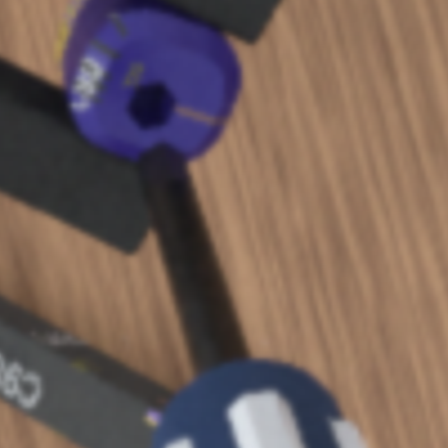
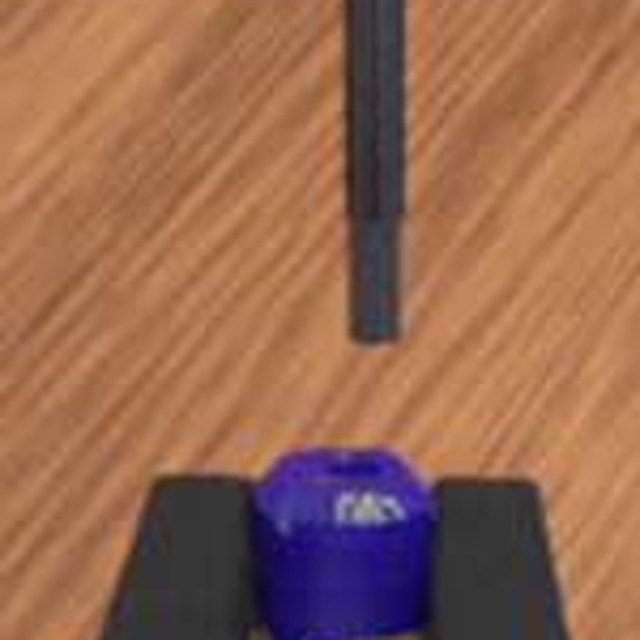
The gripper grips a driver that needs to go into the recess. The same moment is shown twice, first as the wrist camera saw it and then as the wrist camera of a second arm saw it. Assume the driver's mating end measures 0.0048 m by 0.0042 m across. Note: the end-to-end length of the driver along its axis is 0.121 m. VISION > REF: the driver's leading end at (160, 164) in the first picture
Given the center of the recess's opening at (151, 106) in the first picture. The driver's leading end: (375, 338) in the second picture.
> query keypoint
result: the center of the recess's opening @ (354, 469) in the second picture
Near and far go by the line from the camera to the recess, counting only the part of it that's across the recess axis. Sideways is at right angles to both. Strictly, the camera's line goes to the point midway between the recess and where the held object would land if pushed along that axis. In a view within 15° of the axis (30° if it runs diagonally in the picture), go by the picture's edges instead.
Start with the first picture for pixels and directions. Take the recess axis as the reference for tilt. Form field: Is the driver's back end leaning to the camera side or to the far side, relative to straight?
The back end leans 2° to the camera side.

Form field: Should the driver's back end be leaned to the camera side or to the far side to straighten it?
The back end should be leaned 2° to the far side.

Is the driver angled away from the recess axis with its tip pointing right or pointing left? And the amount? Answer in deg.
1° right

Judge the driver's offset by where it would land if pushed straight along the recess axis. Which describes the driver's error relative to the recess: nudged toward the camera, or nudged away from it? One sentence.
It's nudged away from the camera.

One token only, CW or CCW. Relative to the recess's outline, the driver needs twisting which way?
CW

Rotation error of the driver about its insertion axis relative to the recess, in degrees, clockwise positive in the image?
-20

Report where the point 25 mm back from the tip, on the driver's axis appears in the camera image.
(193, 270)

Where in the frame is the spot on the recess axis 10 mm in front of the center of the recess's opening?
(166, 143)

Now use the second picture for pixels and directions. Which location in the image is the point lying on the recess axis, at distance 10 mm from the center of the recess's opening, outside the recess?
(353, 350)

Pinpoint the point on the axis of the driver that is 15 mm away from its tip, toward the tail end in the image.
(374, 154)

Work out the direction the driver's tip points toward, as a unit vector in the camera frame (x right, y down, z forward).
[0.00, 0.97, 0.24]

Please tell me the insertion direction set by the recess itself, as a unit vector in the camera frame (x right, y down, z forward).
[0.00, 0.98, 0.20]

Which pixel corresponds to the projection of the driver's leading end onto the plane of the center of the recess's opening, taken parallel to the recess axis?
(375, 468)

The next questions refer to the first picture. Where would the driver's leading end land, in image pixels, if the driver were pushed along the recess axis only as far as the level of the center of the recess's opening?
(144, 122)
